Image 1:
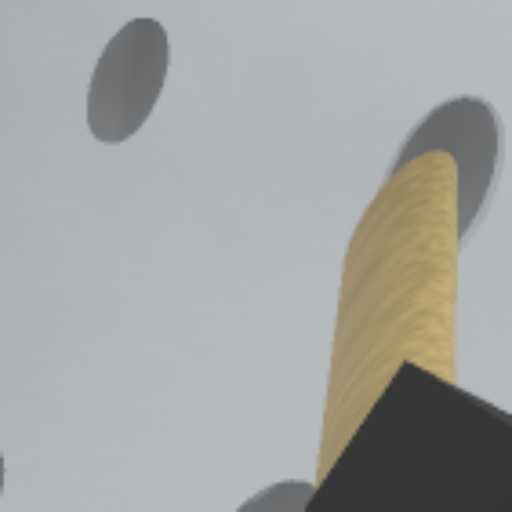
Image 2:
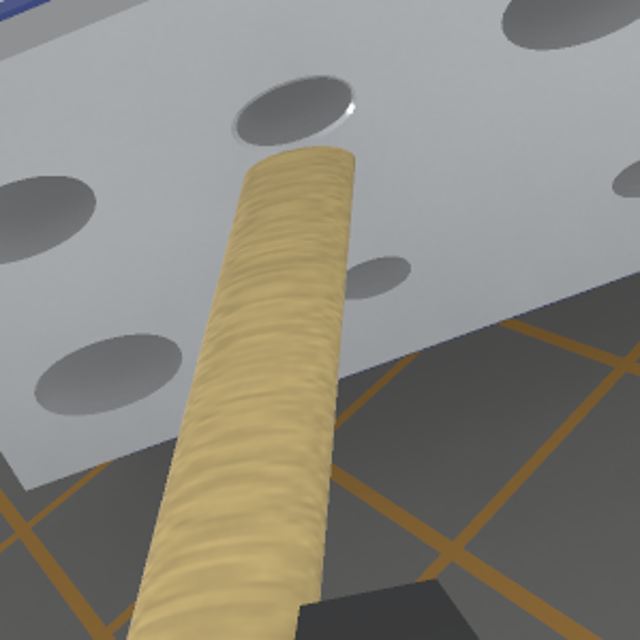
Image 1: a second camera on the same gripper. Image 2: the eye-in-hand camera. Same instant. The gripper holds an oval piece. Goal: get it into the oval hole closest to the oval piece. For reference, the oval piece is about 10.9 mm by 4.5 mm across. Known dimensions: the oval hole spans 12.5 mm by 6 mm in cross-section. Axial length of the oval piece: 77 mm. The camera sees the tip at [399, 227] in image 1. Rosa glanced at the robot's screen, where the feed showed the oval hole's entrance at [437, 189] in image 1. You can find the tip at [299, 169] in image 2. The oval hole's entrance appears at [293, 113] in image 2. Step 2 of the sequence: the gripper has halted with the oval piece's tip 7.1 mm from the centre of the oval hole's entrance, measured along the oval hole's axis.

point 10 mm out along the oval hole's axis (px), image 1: [448, 264]
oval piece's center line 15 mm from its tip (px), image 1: [391, 333]
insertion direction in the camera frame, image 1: [-0.02, -0.37, 0.93]
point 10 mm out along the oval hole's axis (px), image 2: [283, 157]
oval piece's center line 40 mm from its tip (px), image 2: [238, 530]
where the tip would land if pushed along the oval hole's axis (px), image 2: [305, 137]
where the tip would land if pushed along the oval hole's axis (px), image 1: [394, 175]
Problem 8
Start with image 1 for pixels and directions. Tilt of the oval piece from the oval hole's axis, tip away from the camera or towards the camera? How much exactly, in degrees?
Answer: away, 5 degrees
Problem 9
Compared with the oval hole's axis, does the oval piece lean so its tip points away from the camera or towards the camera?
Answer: away
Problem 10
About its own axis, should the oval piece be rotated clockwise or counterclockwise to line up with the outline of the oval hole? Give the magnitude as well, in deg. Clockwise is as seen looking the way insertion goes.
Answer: counterclockwise, 9 degrees
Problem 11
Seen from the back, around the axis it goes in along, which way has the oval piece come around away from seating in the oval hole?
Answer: Clockwise
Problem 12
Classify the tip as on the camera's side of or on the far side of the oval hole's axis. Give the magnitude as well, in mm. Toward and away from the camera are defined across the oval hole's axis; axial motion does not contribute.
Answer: camera's side, 1 mm
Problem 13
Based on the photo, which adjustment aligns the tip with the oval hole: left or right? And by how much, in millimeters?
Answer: right, 3 mm
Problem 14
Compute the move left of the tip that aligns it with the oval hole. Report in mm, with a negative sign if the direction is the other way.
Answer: -3
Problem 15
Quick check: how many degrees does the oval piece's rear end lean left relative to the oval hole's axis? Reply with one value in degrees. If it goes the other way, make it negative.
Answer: 3
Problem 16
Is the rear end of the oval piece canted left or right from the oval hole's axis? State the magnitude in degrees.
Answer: left, 3 degrees
